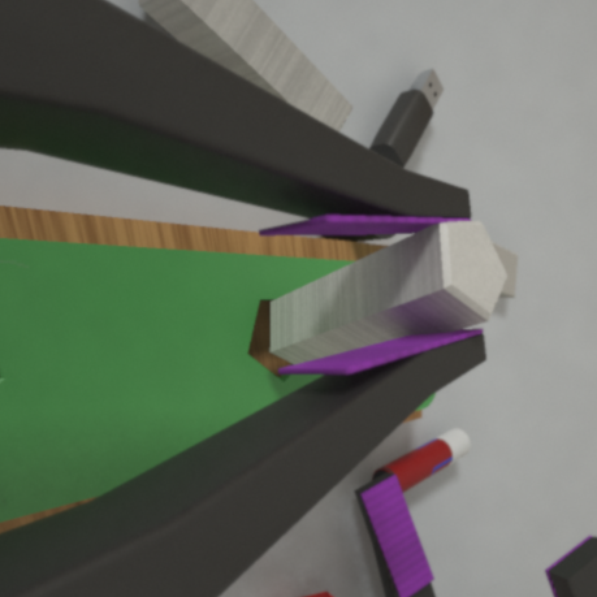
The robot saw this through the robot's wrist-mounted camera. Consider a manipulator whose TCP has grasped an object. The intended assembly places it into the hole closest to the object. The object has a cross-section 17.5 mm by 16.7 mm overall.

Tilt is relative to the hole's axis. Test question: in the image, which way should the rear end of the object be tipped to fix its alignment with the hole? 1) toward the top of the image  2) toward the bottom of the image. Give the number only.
2
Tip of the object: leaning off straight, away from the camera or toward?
Away
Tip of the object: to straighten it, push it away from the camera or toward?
Toward
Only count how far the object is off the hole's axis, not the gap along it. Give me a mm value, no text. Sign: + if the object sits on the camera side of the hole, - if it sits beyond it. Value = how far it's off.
-1.1
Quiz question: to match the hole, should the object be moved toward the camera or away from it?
Toward it
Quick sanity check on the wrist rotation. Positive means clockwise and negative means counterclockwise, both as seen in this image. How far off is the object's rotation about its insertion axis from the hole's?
-6°
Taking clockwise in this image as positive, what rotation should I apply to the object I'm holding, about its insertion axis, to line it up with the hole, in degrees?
+6°
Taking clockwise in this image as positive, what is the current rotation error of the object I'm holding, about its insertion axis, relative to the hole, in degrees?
-6°
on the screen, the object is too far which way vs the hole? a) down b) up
b
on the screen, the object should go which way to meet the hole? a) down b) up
a
